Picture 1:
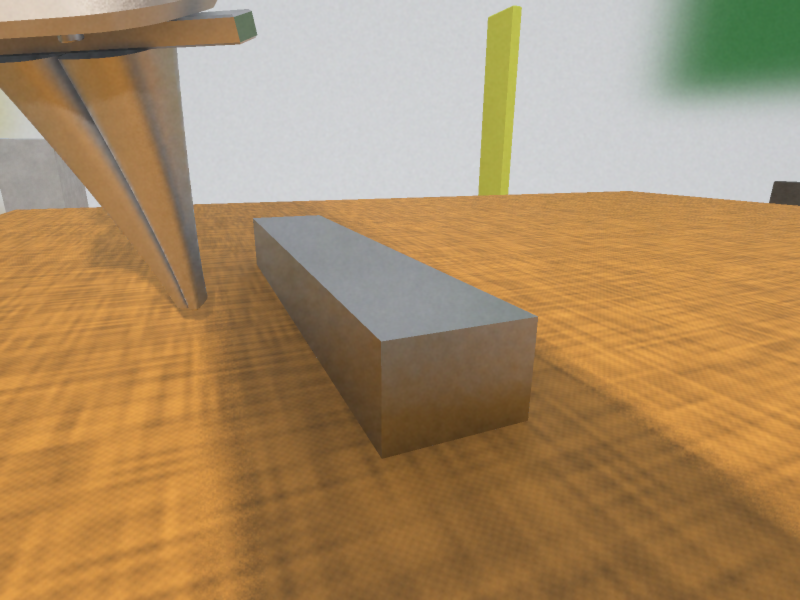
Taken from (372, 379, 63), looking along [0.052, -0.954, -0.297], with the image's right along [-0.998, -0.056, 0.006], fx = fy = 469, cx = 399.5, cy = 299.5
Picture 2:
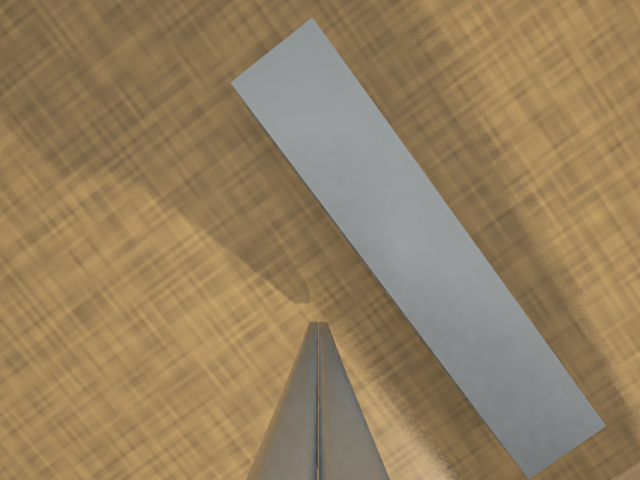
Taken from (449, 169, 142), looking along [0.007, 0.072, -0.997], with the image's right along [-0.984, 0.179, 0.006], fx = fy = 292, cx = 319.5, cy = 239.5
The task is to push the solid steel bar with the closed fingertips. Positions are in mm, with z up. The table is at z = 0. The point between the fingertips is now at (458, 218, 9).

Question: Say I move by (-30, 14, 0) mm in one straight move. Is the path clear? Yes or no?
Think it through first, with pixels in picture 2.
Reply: Path of the gripper's tip: (318, 326) to (387, 344)
Height above the table: 9 mm to 9 mm
Nothing is in the way.
Answer: Yes

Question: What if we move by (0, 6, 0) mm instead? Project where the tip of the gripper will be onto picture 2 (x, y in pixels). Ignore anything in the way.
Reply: (320, 338)

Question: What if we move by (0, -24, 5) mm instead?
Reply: (308, 277)
